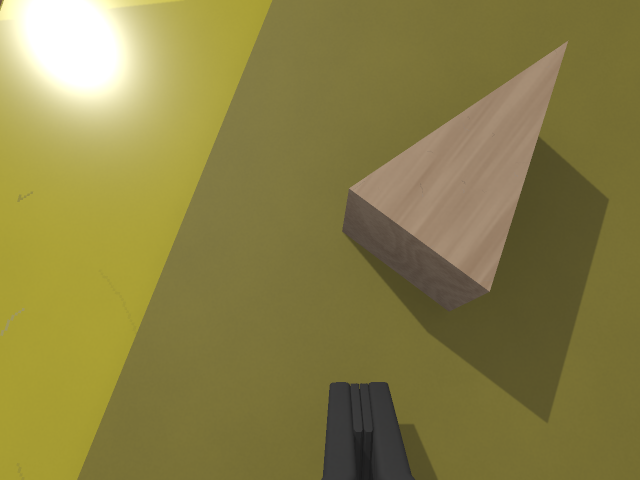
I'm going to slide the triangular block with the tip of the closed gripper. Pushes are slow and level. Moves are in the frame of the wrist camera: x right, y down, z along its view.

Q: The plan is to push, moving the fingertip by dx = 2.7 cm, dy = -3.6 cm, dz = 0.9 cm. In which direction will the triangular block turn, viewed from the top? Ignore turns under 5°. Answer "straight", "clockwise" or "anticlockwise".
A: anticlockwise

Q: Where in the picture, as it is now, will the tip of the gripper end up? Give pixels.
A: [454, 271]

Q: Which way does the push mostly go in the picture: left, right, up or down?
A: up
